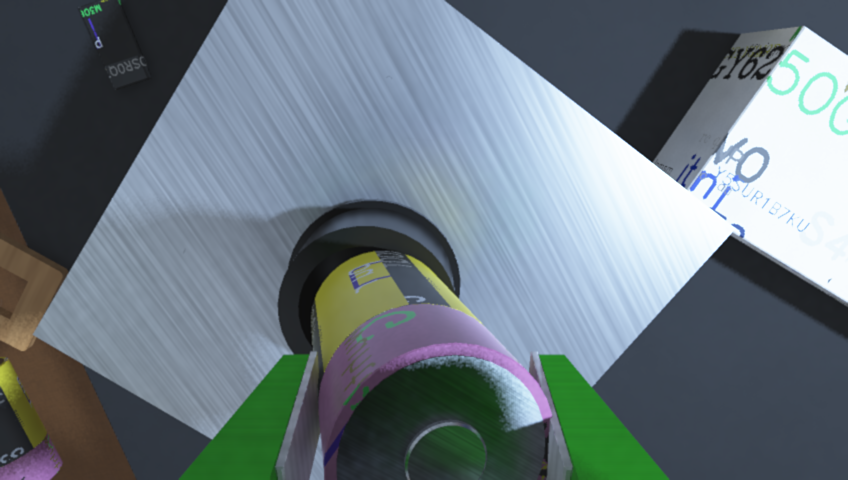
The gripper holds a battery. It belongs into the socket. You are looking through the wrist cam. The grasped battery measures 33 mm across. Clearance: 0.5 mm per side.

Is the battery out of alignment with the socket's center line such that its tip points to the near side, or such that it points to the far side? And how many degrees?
8° to the far side

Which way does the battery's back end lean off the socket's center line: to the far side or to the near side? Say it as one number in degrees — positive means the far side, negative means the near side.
-8

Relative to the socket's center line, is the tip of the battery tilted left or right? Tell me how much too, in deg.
11° left

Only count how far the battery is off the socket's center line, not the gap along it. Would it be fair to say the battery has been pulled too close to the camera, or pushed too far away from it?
pulled

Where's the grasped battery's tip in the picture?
(381, 318)

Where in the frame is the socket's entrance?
(367, 312)

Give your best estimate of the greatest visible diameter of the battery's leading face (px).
139

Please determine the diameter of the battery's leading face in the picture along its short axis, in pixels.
129

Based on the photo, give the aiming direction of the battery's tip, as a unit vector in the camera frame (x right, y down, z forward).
[-0.21, -0.19, 0.96]

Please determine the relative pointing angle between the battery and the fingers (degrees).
18

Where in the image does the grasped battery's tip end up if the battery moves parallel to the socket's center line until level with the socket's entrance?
(382, 311)

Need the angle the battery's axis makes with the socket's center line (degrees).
13
